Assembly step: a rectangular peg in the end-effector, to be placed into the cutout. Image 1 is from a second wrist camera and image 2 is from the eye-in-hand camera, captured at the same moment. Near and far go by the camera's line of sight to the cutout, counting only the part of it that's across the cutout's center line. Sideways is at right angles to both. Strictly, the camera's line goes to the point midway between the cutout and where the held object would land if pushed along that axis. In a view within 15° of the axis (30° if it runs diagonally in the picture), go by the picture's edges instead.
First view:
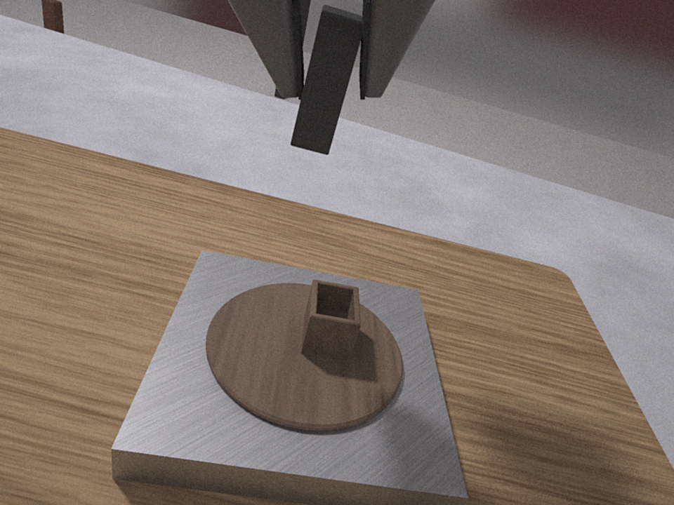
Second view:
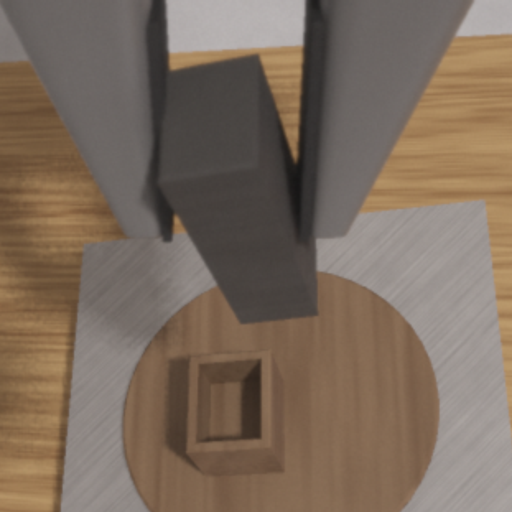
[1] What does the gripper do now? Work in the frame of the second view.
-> Swing the rectangular peg's upper end 2.7 degrees to the right, pivoting on its lower end. Shift the rectangular peg 16 mm to the left and 10 mm away from the viewer. Then slide it straight in.
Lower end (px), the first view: (310, 141)
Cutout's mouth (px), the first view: (336, 300)
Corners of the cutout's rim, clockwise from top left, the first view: (318, 282), (353, 289), (355, 319), (316, 313)
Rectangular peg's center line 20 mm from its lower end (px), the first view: (329, 67)
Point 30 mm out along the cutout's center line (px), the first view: (358, 221)
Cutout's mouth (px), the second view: (228, 399)
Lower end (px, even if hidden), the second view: (279, 274)
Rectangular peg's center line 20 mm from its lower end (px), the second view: (240, 187)
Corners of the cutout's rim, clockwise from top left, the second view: (197, 363), (260, 358), (260, 437), (195, 441)
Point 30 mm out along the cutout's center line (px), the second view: (186, 330)
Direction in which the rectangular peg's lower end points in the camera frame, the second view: [0.26, 0.37, 0.89]
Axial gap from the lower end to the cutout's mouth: 50 mm
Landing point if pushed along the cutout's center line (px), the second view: (324, 407)
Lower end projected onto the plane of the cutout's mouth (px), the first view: (281, 285)
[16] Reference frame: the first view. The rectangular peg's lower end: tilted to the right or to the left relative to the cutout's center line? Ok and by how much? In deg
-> 3.0 degrees left
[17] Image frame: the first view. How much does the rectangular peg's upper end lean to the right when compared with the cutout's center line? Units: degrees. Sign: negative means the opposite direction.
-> 3.0
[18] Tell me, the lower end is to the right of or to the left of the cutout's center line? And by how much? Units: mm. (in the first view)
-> 18 mm left
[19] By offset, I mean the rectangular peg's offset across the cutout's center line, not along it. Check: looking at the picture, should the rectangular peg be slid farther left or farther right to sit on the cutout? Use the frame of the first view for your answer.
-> Farther right
